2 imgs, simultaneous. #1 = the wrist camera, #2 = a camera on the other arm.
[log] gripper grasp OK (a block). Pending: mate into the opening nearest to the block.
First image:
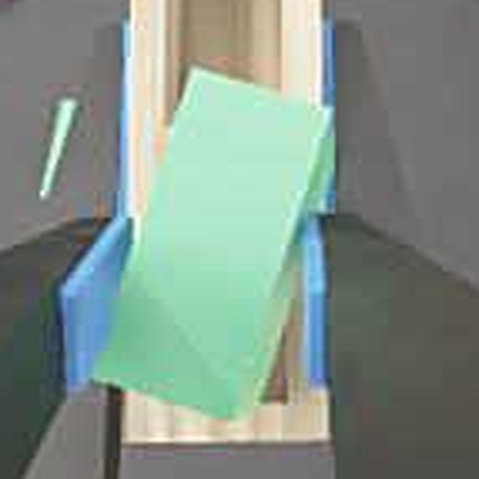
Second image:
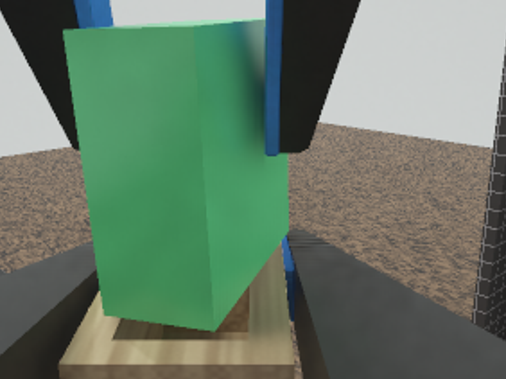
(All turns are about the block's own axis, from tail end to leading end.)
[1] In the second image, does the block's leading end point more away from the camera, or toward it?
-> Away
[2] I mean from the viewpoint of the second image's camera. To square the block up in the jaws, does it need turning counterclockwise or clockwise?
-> Counterclockwise
